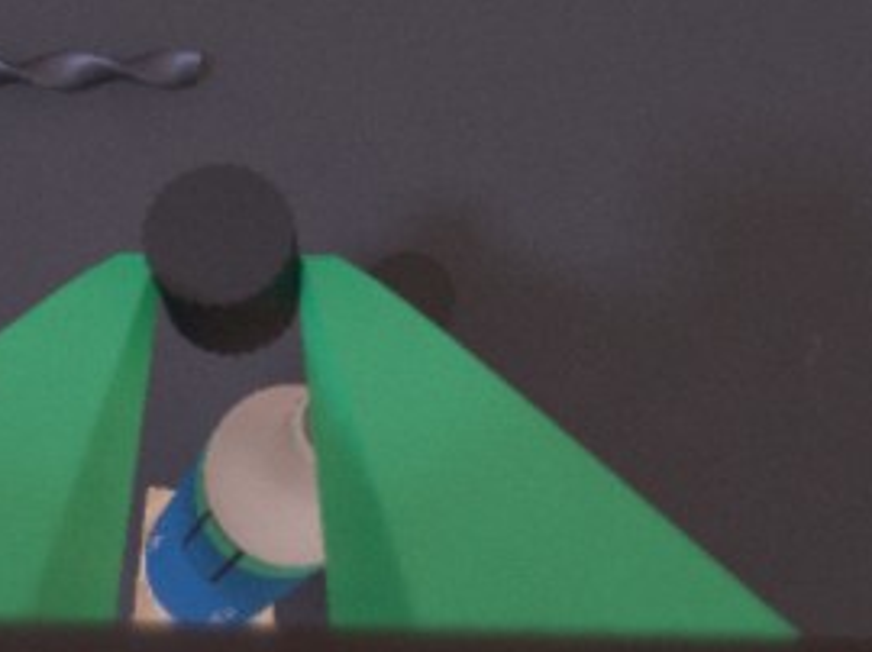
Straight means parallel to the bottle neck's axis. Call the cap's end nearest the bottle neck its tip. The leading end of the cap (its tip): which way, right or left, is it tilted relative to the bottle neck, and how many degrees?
Right, 16°

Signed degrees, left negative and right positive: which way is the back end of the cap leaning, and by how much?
-16°

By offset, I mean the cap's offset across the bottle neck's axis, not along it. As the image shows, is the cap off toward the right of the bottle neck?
No

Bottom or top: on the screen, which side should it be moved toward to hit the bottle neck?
bottom

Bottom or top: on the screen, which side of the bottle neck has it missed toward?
top
